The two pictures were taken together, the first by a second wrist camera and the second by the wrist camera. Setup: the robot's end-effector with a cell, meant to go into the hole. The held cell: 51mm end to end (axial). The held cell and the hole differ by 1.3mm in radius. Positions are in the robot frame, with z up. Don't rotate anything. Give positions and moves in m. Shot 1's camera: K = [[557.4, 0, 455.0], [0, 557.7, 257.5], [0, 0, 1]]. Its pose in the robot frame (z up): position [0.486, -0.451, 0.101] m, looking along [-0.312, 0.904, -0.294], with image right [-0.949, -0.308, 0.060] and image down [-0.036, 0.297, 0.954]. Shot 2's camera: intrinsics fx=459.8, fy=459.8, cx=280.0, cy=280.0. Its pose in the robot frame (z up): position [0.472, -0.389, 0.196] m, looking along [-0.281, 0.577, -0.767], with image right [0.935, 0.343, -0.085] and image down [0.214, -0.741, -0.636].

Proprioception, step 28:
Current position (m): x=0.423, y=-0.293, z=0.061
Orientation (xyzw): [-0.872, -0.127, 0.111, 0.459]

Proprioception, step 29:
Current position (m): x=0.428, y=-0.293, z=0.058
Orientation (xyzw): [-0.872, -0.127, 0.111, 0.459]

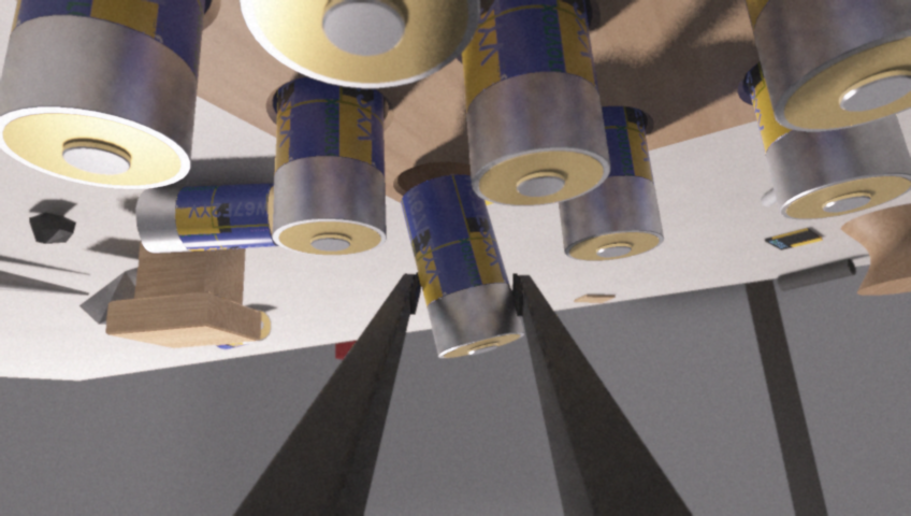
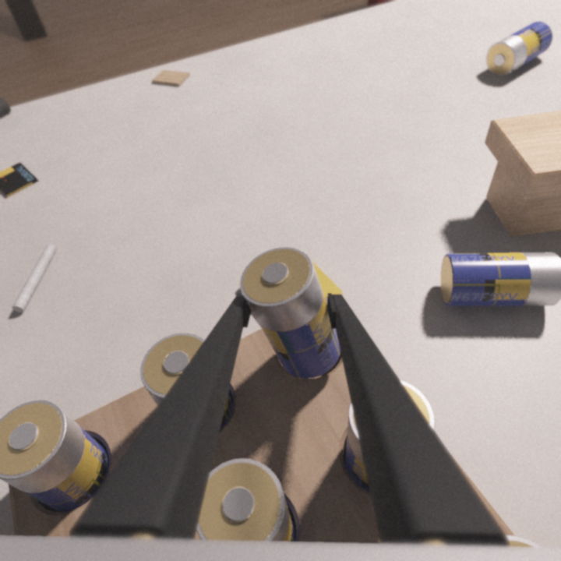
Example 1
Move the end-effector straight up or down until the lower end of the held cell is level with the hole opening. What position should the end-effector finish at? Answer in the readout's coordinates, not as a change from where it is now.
x=0.428, y=-0.293, z=0.052

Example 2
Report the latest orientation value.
[-0.872, -0.127, 0.111, 0.459]

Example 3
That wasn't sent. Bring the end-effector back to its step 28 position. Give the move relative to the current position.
x=-0.005, y=0.000, z=0.003
